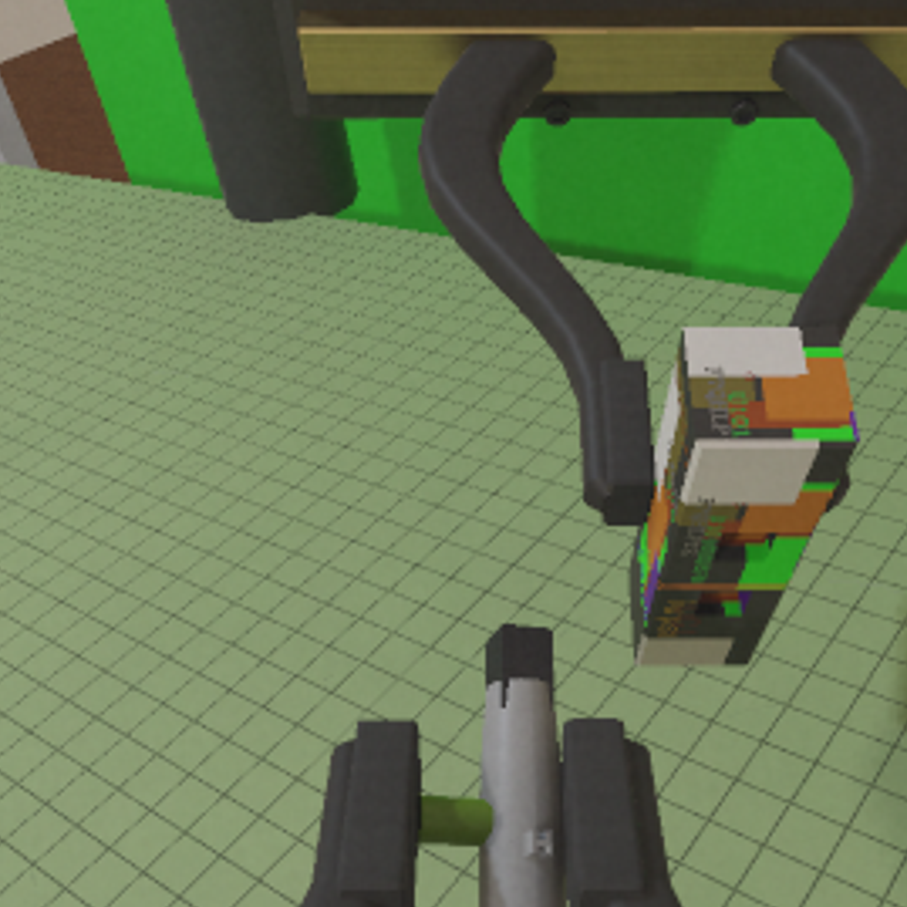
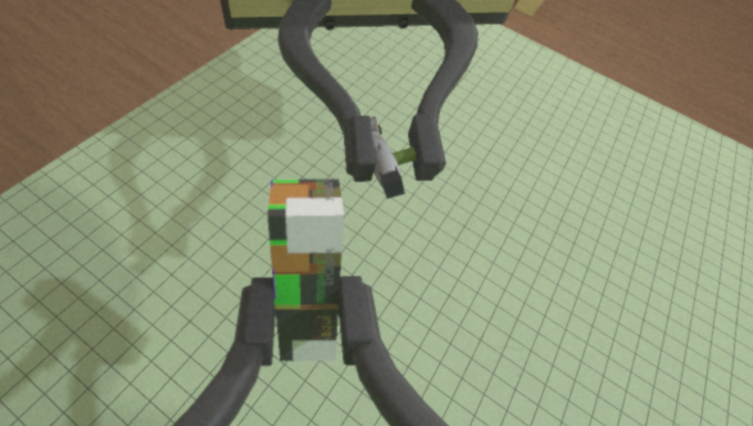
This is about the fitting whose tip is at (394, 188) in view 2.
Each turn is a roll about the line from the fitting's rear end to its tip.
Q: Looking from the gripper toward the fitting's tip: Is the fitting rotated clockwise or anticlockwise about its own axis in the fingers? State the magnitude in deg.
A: clockwise, 17°
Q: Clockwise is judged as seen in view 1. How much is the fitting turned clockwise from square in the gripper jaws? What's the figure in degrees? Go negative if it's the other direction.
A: +17
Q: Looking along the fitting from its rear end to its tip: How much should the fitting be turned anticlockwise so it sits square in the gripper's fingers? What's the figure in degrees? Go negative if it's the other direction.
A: +17
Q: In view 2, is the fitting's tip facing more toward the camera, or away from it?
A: toward
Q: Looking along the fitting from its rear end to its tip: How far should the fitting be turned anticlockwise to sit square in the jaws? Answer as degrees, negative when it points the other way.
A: +17
